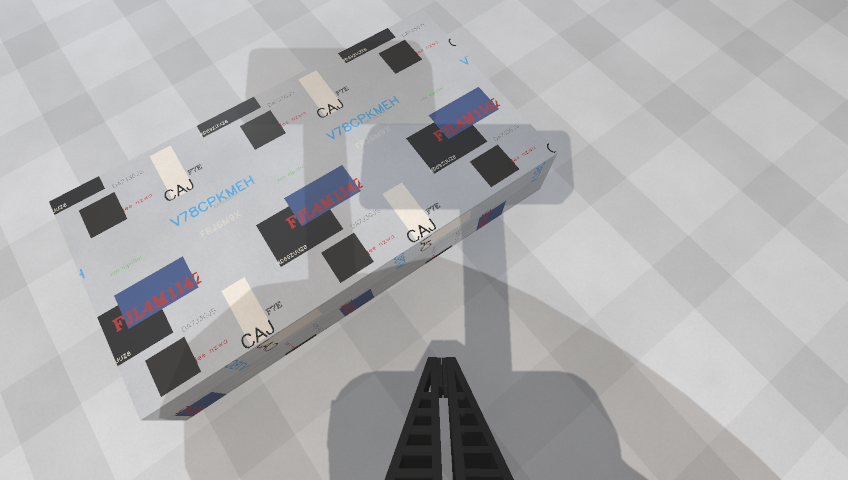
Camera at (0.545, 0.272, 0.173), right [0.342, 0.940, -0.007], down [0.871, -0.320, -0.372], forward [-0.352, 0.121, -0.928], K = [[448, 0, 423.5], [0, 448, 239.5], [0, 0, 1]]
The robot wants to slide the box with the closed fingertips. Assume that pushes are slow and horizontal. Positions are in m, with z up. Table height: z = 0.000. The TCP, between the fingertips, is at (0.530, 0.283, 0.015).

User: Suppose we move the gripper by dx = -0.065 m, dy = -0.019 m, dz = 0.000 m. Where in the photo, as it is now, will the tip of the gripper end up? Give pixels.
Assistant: (334, 217)

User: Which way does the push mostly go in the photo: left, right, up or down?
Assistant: up

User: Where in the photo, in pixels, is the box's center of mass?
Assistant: (316, 194)

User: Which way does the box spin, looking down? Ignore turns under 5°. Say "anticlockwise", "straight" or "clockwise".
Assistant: straight
